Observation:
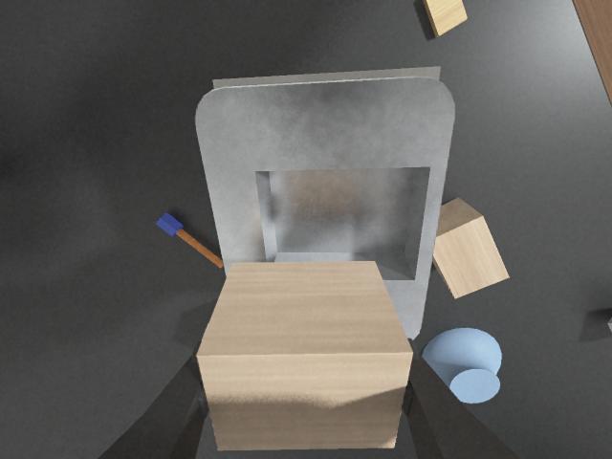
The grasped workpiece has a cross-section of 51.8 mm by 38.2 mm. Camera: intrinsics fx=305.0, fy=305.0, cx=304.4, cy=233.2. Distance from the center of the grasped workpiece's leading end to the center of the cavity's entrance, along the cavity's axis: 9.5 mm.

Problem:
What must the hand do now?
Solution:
Swing the grasped workpiece's back end 6 deg left, pivoting on its leading end. Twist it 2 deg counterclockwise, as seen from its back end. Move the grasped workpiece 12 mm right and 29 mm towards the camera. Then slide it straight in.
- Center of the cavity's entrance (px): (340, 229)
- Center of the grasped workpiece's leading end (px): (304, 303)
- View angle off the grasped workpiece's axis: 39 deg
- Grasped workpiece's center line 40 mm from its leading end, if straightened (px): (290, 398)
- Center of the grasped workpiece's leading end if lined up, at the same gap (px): (340, 241)
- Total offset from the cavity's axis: 31 mm
